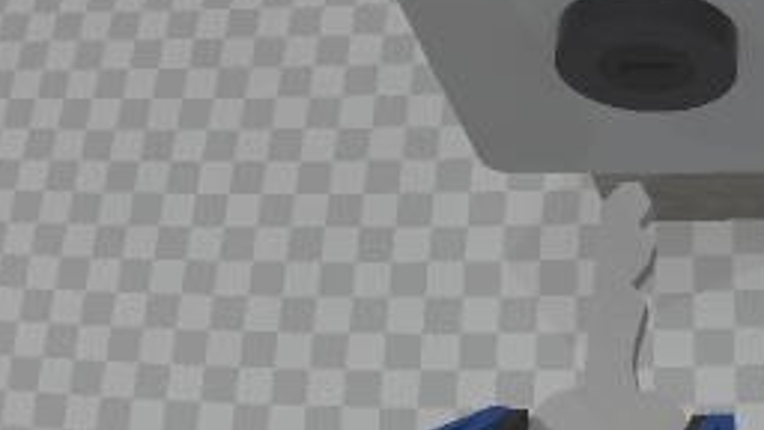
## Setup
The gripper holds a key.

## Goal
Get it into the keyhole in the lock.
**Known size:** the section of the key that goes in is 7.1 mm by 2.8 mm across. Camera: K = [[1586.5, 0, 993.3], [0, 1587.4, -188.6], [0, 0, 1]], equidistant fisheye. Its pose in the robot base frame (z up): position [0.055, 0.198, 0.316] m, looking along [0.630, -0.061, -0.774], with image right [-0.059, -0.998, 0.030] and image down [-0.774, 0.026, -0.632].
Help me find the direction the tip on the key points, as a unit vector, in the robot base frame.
[1.00, -0.02, -0.06]
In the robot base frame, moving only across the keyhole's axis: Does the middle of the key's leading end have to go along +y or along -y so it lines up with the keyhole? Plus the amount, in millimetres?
0 mm
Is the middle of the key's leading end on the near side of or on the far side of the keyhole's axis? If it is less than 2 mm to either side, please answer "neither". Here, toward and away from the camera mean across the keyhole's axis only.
neither
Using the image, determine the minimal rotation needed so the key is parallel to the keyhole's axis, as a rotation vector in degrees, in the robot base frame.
[0, -3, 1]
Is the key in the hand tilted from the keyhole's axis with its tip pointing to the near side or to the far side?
far side
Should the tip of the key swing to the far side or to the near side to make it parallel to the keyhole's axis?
near side
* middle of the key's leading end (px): [633, 187]
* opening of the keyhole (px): [645, 68]
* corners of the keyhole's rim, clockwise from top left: [615, 62], [672, 62], [675, 74], [619, 74]
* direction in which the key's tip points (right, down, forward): [-0.04, -0.74, 0.68]
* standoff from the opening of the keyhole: 17 mm
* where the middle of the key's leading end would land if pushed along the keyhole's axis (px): [641, 66]
